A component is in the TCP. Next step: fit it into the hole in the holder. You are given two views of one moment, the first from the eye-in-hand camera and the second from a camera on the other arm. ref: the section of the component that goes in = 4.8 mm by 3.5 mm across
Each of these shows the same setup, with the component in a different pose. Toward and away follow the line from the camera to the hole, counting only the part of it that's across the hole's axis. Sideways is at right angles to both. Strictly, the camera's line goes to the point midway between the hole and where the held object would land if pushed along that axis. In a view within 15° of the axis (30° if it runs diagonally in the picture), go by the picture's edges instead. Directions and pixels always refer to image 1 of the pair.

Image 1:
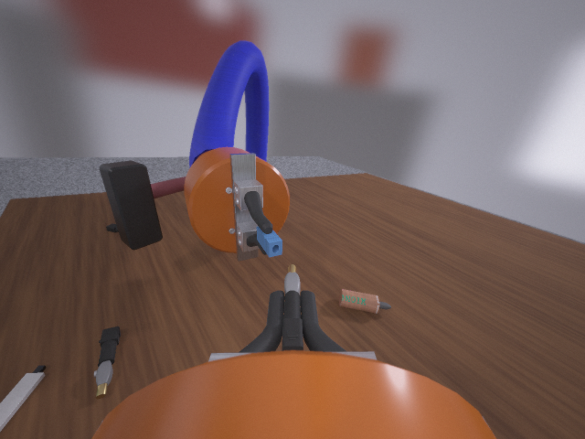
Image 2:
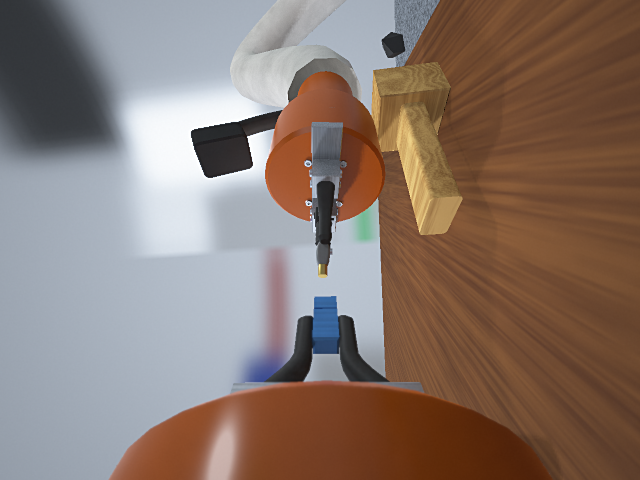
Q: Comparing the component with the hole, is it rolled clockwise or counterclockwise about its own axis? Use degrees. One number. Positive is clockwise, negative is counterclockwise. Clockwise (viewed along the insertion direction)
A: -2
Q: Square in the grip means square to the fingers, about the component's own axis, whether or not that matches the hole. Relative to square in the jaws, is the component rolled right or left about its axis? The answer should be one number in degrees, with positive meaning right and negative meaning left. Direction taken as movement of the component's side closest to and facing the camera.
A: 0
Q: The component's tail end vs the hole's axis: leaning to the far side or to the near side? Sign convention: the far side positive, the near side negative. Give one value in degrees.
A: -13

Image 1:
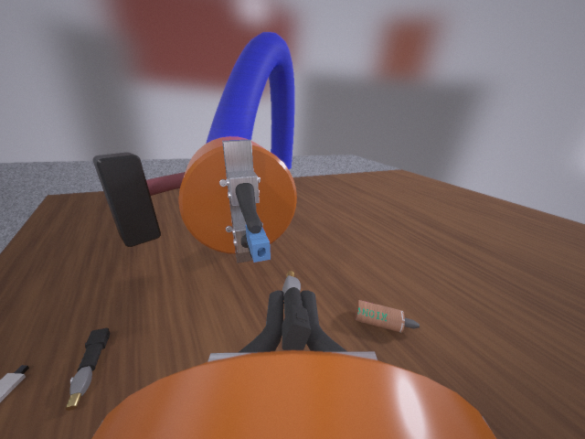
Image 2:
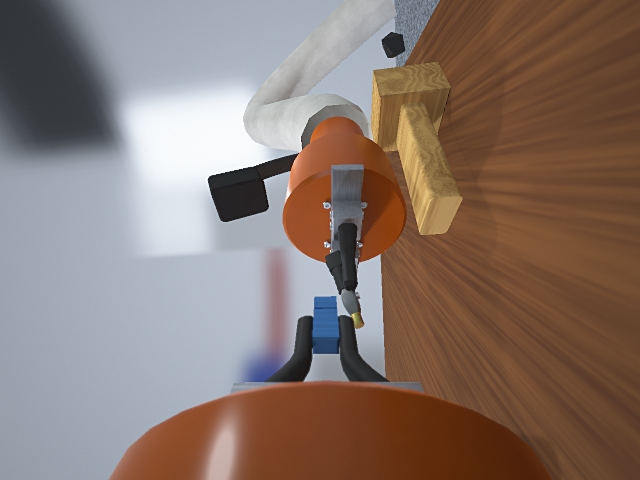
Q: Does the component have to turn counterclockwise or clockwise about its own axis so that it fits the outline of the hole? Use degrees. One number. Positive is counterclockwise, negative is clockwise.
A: 23
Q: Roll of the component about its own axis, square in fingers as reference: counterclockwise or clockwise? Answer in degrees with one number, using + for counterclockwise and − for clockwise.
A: -21
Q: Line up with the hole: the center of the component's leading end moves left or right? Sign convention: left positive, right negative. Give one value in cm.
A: 0.8
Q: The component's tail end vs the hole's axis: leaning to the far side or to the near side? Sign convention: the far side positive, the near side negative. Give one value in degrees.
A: -17

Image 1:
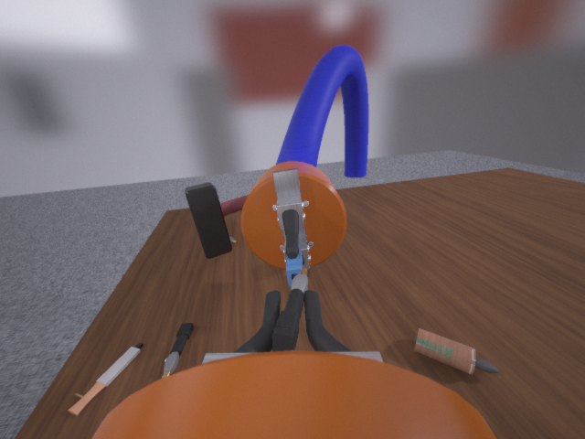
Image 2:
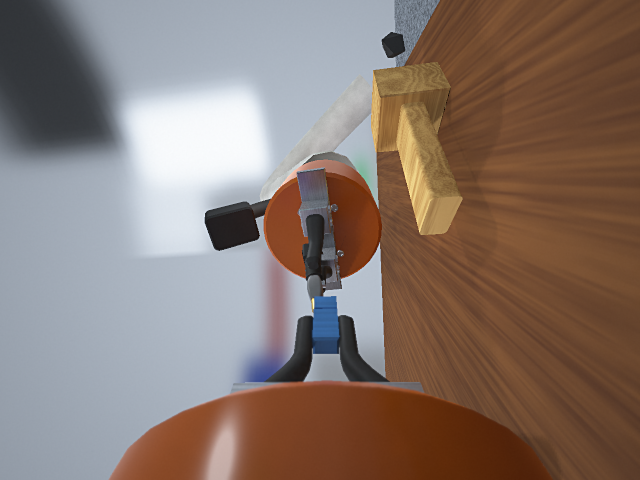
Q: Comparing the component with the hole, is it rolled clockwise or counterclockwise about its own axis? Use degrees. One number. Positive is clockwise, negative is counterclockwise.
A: 8
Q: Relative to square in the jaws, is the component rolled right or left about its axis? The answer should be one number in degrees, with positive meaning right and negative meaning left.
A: 0
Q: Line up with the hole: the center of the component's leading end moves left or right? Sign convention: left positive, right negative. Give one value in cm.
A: 0.5
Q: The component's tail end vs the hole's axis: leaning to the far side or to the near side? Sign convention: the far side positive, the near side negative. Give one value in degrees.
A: -4

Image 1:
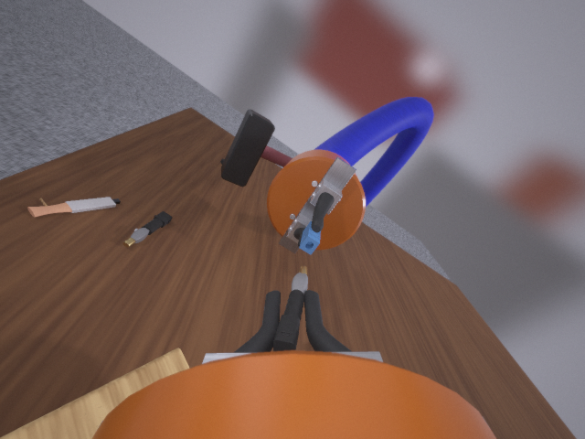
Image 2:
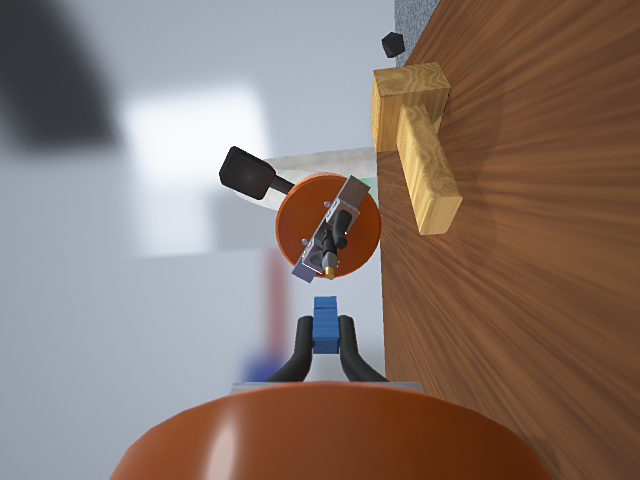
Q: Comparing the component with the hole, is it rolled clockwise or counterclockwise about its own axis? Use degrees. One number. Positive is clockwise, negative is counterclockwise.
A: -29
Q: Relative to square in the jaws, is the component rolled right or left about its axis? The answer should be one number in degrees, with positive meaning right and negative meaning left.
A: 3
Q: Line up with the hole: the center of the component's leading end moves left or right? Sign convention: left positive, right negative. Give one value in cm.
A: -0.1
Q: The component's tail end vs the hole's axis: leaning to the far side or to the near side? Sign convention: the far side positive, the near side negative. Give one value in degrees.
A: 1
